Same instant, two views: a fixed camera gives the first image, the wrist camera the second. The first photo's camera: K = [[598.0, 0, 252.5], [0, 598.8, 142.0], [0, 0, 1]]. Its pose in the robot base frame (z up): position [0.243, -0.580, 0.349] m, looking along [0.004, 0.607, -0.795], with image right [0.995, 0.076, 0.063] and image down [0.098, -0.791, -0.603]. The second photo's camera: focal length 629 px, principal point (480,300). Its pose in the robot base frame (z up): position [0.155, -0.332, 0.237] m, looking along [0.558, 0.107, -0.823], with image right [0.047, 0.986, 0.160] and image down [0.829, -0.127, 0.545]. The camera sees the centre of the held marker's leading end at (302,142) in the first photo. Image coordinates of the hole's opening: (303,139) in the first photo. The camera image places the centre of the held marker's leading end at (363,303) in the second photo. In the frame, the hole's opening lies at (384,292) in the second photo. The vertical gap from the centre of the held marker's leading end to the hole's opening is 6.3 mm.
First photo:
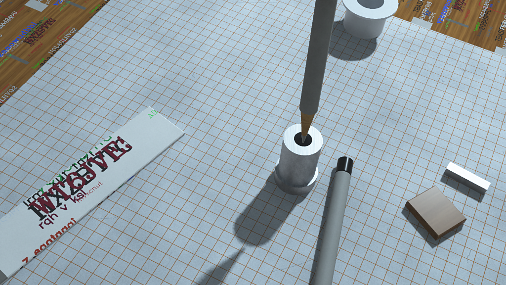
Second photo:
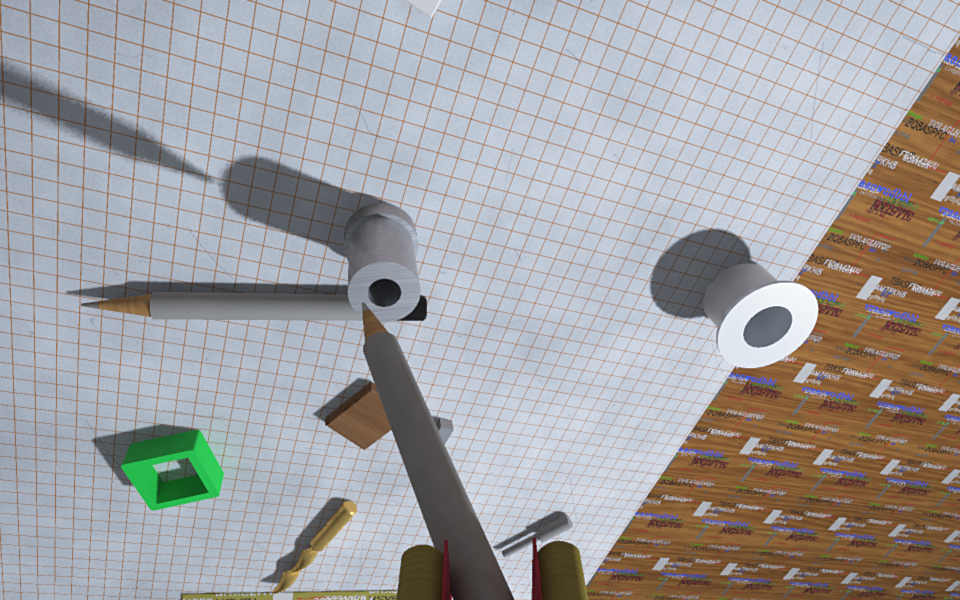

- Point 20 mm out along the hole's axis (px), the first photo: (307,119)
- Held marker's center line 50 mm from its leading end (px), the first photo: (313,77)
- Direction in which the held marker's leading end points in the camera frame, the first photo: [-0.07, 0.75, 0.66]
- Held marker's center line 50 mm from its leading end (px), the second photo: (399,392)
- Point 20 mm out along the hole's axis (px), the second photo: (386,325)
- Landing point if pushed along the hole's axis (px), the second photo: (363,293)
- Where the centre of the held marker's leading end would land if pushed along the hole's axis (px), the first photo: (301,148)
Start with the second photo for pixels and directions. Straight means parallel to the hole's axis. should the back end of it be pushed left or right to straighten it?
left
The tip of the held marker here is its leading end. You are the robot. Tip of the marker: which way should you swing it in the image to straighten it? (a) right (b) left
a
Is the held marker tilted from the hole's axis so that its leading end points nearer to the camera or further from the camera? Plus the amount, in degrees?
Further, 1.6°
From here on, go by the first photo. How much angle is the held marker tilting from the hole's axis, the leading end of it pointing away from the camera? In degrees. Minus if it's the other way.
-11.4
